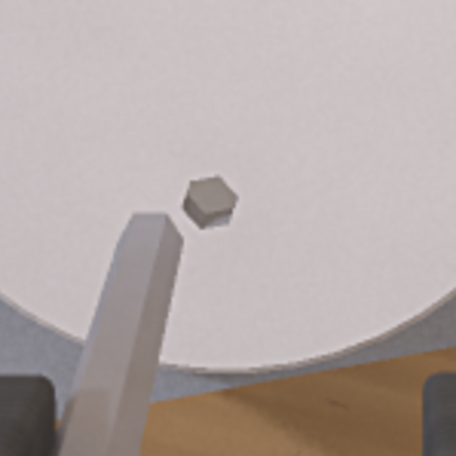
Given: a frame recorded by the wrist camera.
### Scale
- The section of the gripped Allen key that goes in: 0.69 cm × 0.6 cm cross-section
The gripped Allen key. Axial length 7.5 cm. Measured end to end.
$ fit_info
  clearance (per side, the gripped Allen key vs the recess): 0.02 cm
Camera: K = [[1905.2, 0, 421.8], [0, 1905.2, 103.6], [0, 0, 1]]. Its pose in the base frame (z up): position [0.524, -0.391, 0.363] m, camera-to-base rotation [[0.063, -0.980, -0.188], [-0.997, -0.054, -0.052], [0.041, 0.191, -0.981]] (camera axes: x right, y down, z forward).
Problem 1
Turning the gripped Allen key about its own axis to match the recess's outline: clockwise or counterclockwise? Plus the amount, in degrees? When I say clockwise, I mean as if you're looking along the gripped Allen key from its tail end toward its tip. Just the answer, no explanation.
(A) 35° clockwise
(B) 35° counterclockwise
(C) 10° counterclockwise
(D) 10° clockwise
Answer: C

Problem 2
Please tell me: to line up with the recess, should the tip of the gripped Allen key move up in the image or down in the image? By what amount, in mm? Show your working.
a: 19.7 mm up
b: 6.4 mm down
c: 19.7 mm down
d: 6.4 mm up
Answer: Tip at (151, 238), recess at (209, 202)
Gap along the axis ≈ 41.2 mm
Pushed straight in, it lands at (183, 154)
Its miss has a component of 48.9 px up in the image
Scale that way ≈ 7.68 px/mm
Offset = 48.9 / 7.68 = 6.4 mm
So: b

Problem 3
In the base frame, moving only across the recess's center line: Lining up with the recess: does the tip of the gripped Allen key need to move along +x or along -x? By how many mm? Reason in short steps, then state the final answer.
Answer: Move right ≈ 3.2 mm, along [0.06, -1.00, 0.00]
Move down in the image ≈ 6.4 mm, along [-1.00, -0.06, 0.00]
x: 3.2 × 0.06 + 6.4 × -1.0 = -6.2 mm
So: -x, 6.2 mm

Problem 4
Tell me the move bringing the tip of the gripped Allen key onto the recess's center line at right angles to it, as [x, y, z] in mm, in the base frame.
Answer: [-6.2, -3.6, 0.0]

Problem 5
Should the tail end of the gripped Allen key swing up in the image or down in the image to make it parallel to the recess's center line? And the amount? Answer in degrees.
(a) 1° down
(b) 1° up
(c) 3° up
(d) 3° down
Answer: c

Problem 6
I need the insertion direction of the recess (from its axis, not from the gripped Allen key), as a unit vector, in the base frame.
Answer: [0.00, 0.00, -1.00]

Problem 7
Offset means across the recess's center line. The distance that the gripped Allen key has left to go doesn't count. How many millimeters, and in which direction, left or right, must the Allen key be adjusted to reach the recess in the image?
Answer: 3.2 mm, right

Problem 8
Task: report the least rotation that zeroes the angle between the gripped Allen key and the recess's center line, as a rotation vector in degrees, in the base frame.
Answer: [-1, 3, 0]

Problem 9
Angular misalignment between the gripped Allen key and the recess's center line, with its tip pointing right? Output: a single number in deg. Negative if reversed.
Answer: -1
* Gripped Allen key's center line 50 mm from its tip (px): (100, 430)
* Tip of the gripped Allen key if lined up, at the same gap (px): (183, 296)
